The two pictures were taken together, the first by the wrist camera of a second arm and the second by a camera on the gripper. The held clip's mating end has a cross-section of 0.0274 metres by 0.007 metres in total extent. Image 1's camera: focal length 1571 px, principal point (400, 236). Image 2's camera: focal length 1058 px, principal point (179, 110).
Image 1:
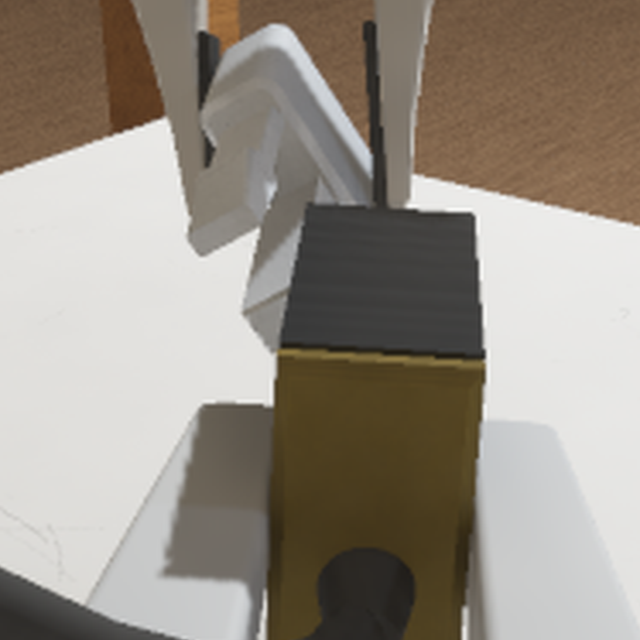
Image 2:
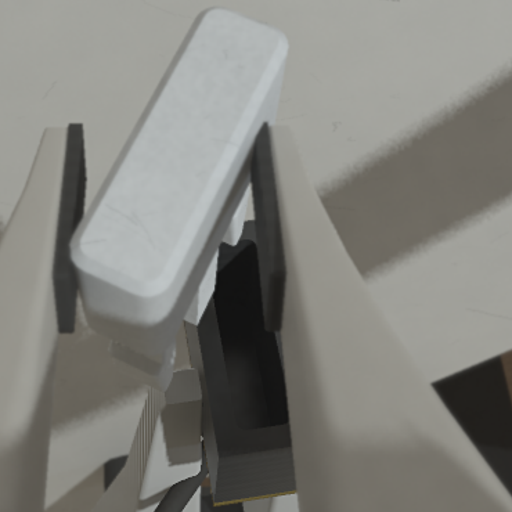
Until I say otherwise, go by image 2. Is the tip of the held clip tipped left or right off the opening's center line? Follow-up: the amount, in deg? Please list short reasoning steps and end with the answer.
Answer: Tip at (181, 297)
30 mm back along its center line: (183, 204)
If it were straight, that would be at (181, 188)
The difference has a component of 3.7 px right
At about 9.27 px/mm, that's 3.7 / 9.27 = 0.4 mm
Its back end leans asin(0.4 / 30) = 1° that way, so its tip points left
Final answer: 1° left
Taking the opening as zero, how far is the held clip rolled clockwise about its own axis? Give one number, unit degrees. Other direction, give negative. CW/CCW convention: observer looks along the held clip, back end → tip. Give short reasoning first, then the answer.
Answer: Across its tip, its midline runs from (157, 286) to (205, 308)
Matched to the opening, that would run from (155, 301) to (207, 293)
So it's rolled about 34° clockwise
Final answer: 34
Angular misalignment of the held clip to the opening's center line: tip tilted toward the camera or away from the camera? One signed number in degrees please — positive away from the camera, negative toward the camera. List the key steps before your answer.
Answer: If it were straight, the held clip would be seen about 23° from end-on
It's seen about 19° from end-on
Its back end leans 23 - 19 = 4° toward the camera, so its tip points away from the camera
Final answer: 4
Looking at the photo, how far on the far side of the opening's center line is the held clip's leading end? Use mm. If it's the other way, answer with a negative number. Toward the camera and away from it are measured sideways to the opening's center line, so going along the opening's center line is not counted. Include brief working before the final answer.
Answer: Image 2: tip at (181, 297), opening at (246, 329)
Image 1: tip at (285, 320), opening at (379, 391)
Let g be the gap along the axis, d the offset away from image 2's camera, and s the offset to the right in image 2
s ≈ -9.2 mm
In image 2 it looks 2.8 mm out along the axis: 0.36 g + 0.93 d + 0.08 s = 2.8
In image 1 it looks 6.2 mm out along the axis: 0.46 g - 0.86 d + 0.2 s = 6.2
Solving: g = 14.3 mm, d = -1.7 mm
Final answer: -1.7
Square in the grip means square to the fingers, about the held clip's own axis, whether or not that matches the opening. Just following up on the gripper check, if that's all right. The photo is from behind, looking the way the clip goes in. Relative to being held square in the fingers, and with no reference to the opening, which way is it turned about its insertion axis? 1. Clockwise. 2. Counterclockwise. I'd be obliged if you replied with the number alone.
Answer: 1
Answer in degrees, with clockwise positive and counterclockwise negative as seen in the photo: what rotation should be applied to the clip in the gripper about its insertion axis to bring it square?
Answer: -26°
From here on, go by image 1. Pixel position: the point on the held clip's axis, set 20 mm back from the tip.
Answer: (301, 231)
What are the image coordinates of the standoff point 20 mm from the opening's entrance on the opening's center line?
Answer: (385, 297)
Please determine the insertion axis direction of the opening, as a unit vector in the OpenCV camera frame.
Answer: [-0.02, 0.37, -0.93]
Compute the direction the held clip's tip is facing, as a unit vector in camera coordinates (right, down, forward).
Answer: [-0.02, 0.43, -0.90]
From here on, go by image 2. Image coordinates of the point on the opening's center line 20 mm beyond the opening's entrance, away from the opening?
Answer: (254, 272)
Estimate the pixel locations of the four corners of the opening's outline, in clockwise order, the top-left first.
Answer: (203, 245), (255, 238), (293, 423), (237, 431)
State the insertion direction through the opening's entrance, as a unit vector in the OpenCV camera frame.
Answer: [0.00, 0.54, 0.84]
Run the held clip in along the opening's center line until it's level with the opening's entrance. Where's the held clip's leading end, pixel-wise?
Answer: (181, 336)
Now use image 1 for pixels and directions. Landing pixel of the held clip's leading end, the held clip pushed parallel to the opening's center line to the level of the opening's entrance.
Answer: (272, 388)
